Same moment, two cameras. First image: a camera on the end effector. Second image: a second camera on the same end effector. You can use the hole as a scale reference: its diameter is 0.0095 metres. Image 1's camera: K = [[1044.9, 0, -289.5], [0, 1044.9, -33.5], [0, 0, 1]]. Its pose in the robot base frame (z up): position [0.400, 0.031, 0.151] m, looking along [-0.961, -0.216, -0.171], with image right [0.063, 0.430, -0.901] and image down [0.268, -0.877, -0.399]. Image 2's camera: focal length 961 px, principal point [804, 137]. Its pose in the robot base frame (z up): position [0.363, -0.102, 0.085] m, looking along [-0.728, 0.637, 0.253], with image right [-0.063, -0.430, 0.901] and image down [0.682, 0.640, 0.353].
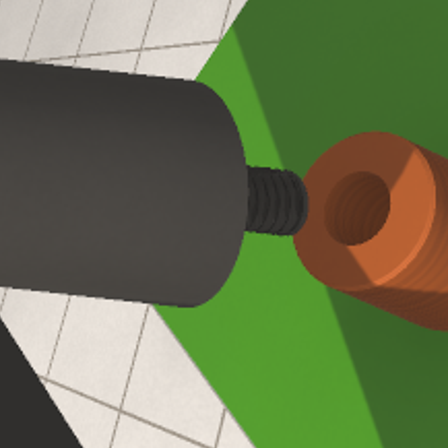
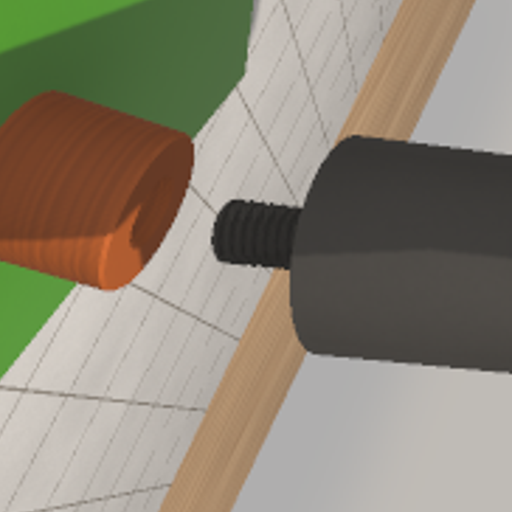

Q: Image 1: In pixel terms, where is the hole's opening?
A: [356, 208]

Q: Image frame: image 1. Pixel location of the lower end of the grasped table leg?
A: [289, 203]

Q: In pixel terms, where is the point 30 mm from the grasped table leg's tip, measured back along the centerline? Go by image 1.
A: [47, 176]

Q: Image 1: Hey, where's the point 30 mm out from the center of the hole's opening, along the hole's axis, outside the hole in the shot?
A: [152, 115]

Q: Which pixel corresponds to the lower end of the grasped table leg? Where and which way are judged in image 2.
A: [228, 230]

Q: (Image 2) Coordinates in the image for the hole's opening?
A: [152, 212]

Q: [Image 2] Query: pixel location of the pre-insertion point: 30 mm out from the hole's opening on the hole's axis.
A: [402, 290]

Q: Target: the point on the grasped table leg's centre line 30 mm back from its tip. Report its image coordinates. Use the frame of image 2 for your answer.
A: [480, 259]

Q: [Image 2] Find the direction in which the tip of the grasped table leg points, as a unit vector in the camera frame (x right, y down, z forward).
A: [-0.99, -0.12, -0.07]

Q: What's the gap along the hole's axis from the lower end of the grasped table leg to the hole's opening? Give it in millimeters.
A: 9.1 mm

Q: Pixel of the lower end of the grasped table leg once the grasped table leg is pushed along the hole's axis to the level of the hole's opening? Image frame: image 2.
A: [147, 205]

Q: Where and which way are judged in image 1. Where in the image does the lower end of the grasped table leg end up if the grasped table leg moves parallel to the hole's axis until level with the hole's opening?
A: [349, 230]

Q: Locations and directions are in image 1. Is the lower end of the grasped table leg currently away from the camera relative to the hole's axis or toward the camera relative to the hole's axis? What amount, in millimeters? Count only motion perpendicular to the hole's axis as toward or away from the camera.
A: Toward, 0.5 mm

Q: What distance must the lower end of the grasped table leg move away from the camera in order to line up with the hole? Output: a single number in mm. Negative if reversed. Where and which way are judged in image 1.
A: 0.5

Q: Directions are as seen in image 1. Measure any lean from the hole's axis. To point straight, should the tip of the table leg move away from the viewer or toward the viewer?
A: away

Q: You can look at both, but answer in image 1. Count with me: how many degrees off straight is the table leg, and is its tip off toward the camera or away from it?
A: 5 degrees, toward the camera.

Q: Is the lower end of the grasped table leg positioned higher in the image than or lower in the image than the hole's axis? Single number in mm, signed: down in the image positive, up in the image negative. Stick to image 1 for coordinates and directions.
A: 2.8

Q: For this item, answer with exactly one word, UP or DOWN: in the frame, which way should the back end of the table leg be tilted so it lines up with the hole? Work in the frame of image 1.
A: UP

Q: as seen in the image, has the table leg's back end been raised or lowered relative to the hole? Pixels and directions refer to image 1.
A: it's been lowered.
